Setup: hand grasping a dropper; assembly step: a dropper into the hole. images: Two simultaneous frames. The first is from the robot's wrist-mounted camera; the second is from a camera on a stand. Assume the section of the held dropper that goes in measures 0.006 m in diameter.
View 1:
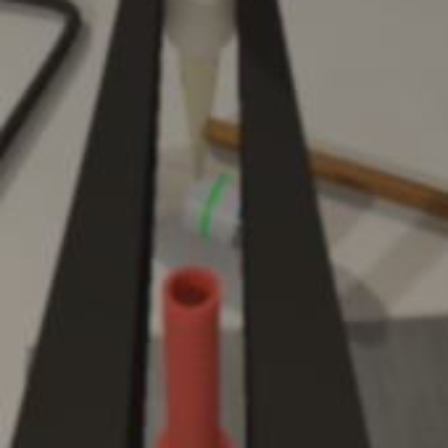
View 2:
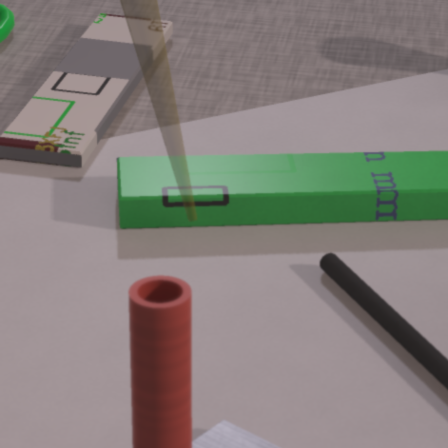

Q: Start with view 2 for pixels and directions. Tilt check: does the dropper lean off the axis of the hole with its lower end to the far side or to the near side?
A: Near side
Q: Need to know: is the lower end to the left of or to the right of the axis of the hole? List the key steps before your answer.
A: Lower end at (193, 220), hole at (160, 291)
Gap along the axis ≈ 16.0 mm
Pushed straight in, it lands at (193, 315)
Its miss has a component of 32.7 px right
Scale that way ≈ 6.86 px/mm
Offset = 32.7 / 6.86 = 4.8 mm
Answer: Right
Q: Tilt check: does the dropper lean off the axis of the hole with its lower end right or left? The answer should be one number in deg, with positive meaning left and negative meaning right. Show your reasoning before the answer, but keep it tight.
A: Lower end at (193, 220)
30 mm back along its center line: (141, 12)
If it were straight, that would be at (192, 20)
The difference has a component of 51.2 px left
At about 7.61 px/mm, that's 51.2 / 7.61 = 6.7 mm
Its back end leans asin(6.7 / 30) = 13° that way, so its lower end points right
Answer: -13
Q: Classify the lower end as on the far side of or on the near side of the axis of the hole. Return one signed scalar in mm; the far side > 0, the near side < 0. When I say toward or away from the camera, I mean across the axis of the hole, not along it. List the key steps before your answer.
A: View 2: lower end at (193, 220), hole at (160, 291)
View 1: lower end at (198, 177), hole at (191, 289)
Let g be the gap along the axis, d the offset away from view 2's camera, and s the offset to the right in view 2
s ≈ 4.8 mm
In view 2 it looks 10.0 mm out along the axis: 0.85 g + 0.52 d - 0.01 s = 10.0
In view 1 it looks 16.5 mm out along the axis: 0.63 g - 0.55 d + 0.54 s = 16.5
Solving: g = 16.0 mm, d = -6.9 mm
Answer: -6.9
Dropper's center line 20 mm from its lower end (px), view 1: (198, 114)
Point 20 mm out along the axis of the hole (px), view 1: (189, 199)
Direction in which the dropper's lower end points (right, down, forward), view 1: [-0.01, 0.61, 0.79]
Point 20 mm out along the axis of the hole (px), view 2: (158, 172)
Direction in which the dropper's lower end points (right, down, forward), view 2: [0.18, 0.93, 0.32]
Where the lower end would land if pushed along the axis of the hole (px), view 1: (198, 248)
